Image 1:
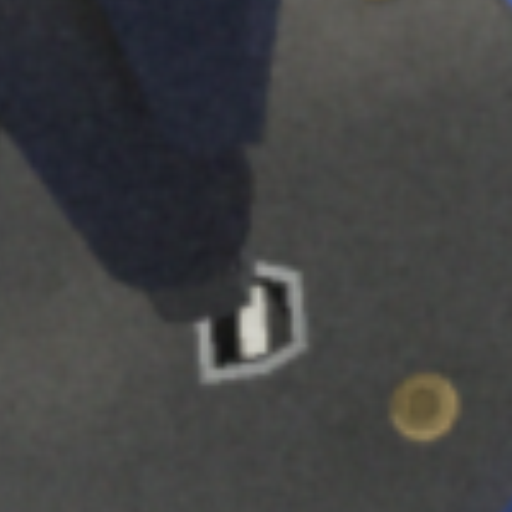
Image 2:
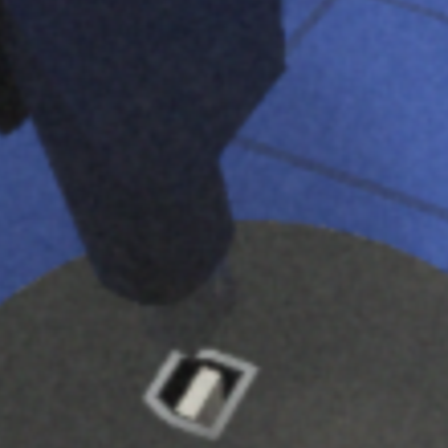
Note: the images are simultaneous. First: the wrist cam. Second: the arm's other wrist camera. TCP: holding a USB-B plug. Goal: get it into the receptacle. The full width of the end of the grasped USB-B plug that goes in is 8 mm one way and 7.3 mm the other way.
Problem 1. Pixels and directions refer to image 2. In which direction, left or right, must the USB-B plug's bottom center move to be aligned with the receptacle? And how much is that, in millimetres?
0 mm
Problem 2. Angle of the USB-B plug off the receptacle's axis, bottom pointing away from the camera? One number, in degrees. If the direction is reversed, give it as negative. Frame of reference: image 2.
3.9
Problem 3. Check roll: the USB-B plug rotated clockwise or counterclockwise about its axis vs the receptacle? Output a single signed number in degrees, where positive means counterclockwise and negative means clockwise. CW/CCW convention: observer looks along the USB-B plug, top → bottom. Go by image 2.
-7.0
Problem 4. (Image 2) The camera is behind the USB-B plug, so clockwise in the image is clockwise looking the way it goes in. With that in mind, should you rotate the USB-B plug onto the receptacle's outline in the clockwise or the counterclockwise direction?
Rotate it in the counterclockwise direction.
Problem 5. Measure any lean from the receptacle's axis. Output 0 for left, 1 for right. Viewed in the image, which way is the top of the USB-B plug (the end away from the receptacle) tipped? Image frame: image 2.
0
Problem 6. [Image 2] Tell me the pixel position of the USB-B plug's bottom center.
[187, 317]
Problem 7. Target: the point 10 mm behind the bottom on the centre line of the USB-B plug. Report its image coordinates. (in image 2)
[168, 260]
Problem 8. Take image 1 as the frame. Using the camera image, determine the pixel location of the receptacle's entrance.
[250, 318]
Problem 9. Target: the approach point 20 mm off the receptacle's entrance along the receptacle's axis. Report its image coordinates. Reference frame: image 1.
[187, 252]
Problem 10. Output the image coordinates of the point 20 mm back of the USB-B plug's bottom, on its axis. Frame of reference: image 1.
[148, 163]
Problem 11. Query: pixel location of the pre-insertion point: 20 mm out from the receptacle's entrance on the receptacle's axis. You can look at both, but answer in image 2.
[182, 272]
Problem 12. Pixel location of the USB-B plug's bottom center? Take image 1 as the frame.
[212, 277]
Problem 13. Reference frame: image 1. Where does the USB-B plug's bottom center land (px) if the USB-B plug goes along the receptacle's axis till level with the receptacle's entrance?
[250, 318]
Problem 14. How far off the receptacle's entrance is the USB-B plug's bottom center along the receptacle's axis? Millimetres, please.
13 mm
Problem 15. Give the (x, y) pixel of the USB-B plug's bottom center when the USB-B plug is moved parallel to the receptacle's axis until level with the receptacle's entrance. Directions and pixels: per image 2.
[197, 388]
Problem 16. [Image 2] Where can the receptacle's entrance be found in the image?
[197, 388]
